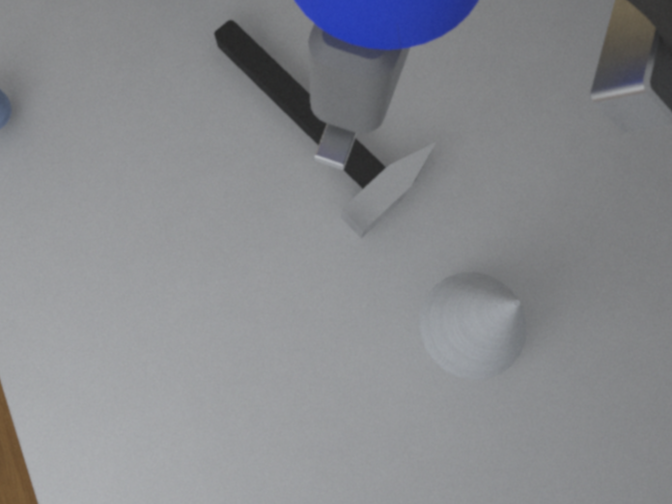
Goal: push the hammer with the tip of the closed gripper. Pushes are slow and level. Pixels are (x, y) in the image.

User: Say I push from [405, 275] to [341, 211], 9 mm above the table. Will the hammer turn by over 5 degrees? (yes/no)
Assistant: yes
